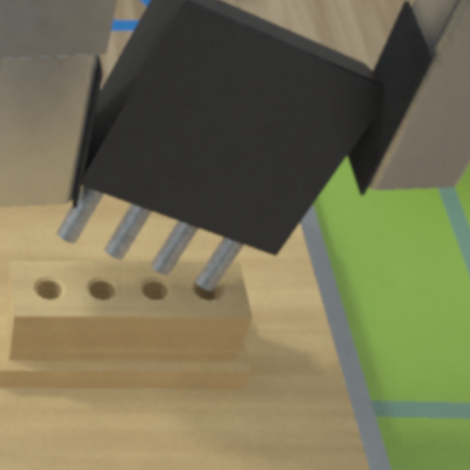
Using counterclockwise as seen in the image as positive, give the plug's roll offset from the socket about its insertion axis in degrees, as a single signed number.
3
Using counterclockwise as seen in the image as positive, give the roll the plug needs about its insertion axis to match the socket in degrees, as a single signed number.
-3
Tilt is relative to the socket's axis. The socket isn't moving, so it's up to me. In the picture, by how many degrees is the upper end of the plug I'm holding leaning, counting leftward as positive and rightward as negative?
-18°
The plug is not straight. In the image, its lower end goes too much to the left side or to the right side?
left
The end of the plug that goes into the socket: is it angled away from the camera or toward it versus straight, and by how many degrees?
Toward the camera, 23°
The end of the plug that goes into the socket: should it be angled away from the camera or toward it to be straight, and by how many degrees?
Away from the camera, 23°
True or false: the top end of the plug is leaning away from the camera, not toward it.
True
